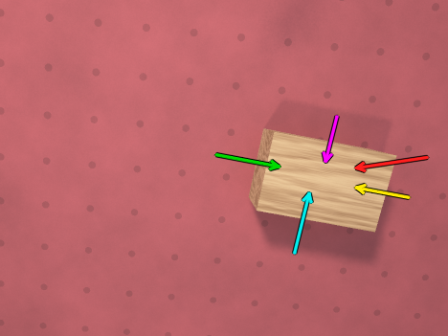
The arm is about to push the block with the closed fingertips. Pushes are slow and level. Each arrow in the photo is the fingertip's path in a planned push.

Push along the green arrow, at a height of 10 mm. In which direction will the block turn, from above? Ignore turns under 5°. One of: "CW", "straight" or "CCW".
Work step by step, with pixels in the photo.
The push goes from (216, 154) to (278, 166).
In the photo, it goes mostly right.
The center of mass is at (316, 177). Projected to the push's height, it's at (312, 175).
The push's line passes through the center of mass.
Pushing right, through the center of mass, slides it with almost no turn.
Answer: straight
